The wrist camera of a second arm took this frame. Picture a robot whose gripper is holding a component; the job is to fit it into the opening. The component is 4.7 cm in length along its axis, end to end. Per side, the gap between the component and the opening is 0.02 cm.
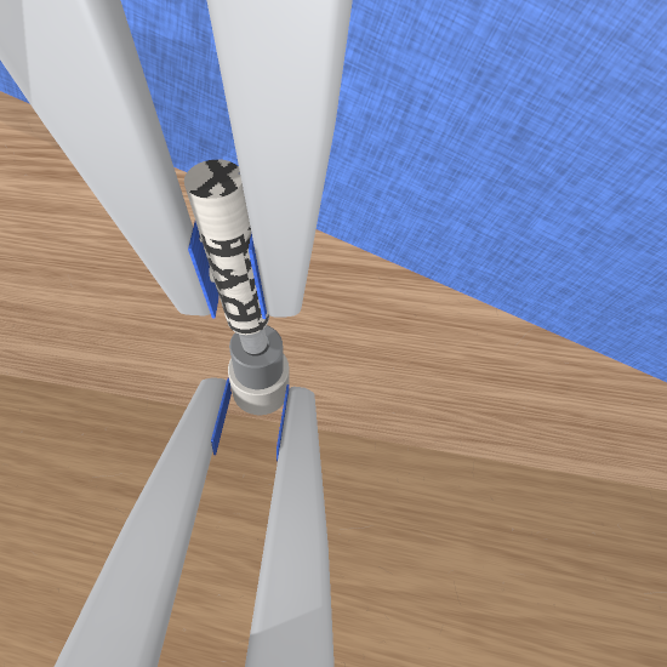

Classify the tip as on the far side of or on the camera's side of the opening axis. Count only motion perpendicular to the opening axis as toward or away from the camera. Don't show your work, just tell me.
Camera's side

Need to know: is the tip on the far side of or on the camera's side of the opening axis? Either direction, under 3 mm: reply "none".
none

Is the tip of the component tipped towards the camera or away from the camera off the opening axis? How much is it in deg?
1° towards

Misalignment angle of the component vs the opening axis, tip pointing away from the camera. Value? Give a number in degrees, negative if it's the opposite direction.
-1

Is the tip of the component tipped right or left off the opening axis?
Right

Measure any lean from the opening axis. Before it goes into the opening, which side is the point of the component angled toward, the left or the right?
It's angled toward the right.

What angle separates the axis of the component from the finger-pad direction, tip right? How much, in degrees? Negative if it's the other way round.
0
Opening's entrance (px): (256, 344)
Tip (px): (254, 344)
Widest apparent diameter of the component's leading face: 25 px
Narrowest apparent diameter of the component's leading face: 20 px
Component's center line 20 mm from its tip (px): (241, 289)
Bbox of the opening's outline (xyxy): [242, 333, 269, 355]
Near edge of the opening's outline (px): (257, 355)
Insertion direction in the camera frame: [-0.09, 0.51, 0.86]
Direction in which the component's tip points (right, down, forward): [-0.01, 0.52, 0.85]
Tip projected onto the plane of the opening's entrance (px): (255, 349)
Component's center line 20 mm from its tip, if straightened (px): (249, 290)
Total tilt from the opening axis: 5°
